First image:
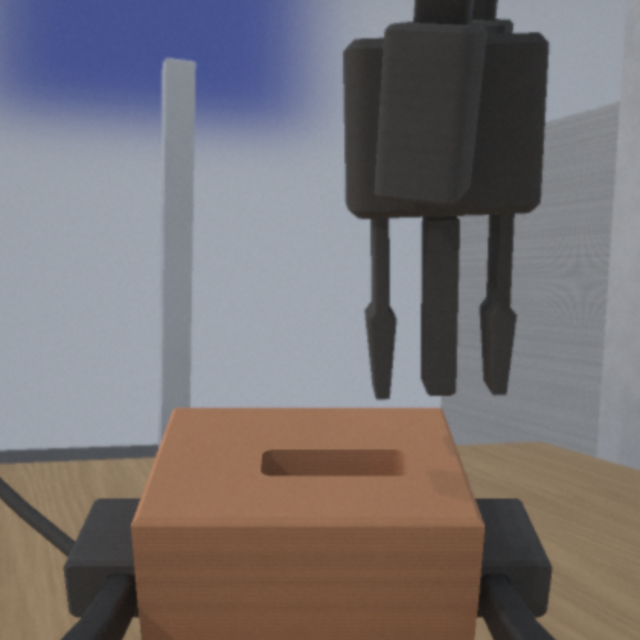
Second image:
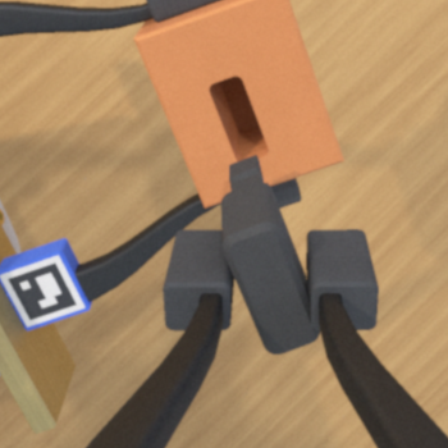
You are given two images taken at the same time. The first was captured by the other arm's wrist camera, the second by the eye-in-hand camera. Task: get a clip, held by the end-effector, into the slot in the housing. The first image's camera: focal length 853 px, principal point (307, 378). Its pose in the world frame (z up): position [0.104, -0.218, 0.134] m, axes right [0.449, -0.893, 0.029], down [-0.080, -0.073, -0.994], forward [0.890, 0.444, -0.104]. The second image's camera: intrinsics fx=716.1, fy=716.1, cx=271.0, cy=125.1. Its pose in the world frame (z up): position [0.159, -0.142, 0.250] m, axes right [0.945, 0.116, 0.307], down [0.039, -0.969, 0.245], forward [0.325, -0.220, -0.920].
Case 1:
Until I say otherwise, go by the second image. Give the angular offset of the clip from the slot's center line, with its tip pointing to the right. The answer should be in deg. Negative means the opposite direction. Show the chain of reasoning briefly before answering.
Tip at (256, 194)
30 mm back along its center line: (268, 263)
If it were straight, that would be at (260, 272)
The difference has a component of 8.1 px to the right
At about 6.32 px/mm, that's 8.1 / 6.32 = 1.3 mm
Its tail end leans asin(1.3 / 30) = 2° that way, so its tip points to the left
Answer: -2
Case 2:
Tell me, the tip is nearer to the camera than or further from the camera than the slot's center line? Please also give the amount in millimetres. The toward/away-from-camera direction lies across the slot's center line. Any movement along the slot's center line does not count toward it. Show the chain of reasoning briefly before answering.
The second image: tip at (256, 194), slot at (239, 120)
The first image: tip at (437, 389), slot at (334, 462)
Let g be the gap along the axis, d the offset away from the second image's camera, and s the offset to the right in the second image
s ≈ 3.2 mm
In the second image it looks 14.5 mm out along the axis: 0.31 g + 0.95 d - 0.03 s = 14.5
In the first image it looks 9.0 mm out along the axis: 0.89 g - 0.13 d + 0.44 s = 9.0
Solving: g = 10.3 mm, d = 12.0 mm
Answer: further, 12.0 mm
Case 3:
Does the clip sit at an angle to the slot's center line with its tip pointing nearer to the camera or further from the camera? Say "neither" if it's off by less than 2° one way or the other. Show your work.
Tip at (256, 194)
30 mm back along its center line: (268, 263)
If it were straight, that would be at (260, 272)
The difference has a component of 8.4 px nearer to the camera
At about 5.58 px/mm, that's 8.4 / 5.58 = 1.5 mm
Its tail end leans asin(1.5 / 30) = 3° that way, so its tip points further from the camera
Answer: further
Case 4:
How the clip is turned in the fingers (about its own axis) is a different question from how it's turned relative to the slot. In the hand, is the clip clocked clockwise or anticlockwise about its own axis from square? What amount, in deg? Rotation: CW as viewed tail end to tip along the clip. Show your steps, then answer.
Across its tip, its midline runs from (242, 199) to (270, 189)
Square in the fingers, that would run from (241, 194) to (271, 193)
So it's rolled about 20° anticlockwise
Answer: anticlockwise, 20°
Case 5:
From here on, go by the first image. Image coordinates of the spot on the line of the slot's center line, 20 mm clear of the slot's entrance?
(336, 311)
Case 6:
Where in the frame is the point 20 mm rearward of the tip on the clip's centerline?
(440, 223)
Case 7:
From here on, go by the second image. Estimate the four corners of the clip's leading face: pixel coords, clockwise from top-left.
(228, 165), (256, 154), (283, 222), (256, 232)
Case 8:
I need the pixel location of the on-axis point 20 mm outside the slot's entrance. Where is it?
(238, 155)
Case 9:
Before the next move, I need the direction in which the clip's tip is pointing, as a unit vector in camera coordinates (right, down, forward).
[-0.08, -0.27, 0.96]
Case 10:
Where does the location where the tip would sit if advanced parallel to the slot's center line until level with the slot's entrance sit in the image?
(255, 174)
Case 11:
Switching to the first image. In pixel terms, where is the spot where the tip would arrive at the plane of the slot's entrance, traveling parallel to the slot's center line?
(433, 465)
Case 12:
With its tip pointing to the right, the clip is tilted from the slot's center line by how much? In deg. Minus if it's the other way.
2
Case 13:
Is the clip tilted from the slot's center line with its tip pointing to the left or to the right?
right
